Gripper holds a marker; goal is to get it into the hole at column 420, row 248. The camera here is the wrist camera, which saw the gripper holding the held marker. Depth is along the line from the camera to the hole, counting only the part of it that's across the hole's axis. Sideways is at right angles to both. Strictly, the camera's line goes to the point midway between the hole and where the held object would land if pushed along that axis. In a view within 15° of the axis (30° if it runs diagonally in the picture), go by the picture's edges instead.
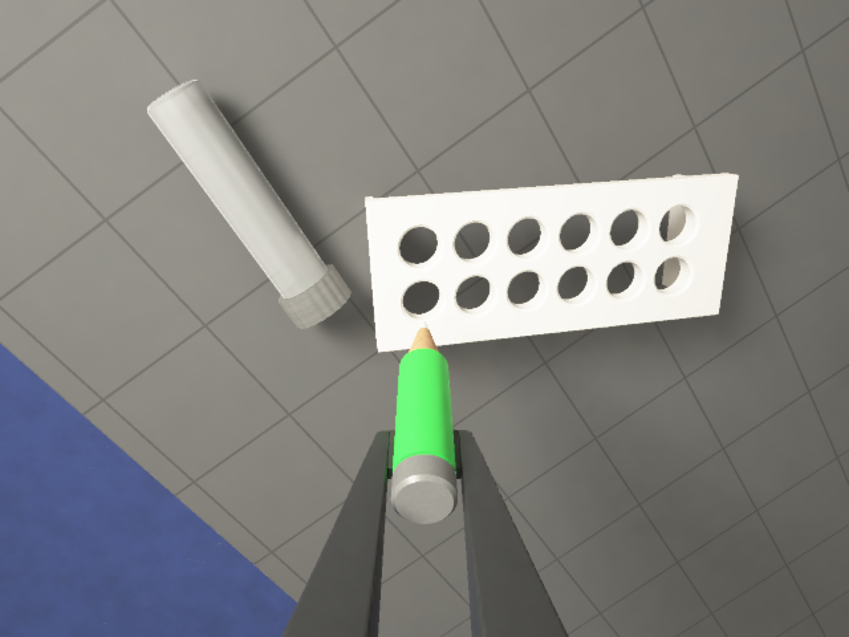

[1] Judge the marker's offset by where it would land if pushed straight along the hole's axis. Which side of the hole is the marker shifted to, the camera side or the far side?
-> The far side, 18.4 mm.
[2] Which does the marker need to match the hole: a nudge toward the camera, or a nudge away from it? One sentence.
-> It needs a nudge toward the camera.
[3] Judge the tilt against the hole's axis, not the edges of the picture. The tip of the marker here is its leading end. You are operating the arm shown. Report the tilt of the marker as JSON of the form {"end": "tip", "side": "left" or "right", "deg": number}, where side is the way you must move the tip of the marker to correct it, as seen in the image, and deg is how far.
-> {"end": "tip", "side": "left", "deg": 12.3}
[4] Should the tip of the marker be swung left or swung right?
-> It should be swung left.
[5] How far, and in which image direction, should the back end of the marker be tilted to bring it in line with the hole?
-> 12.3° to the right
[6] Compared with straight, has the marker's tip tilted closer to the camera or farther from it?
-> Closer to the camera.
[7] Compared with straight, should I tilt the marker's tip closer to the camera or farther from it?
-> Farther from the camera.
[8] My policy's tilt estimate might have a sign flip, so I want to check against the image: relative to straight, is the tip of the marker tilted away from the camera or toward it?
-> The tip is tilted toward the camera.
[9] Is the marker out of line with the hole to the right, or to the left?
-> left
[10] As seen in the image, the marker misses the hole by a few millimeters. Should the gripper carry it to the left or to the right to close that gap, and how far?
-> To the right, 13.1 mm
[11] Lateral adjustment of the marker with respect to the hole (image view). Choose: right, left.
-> Right
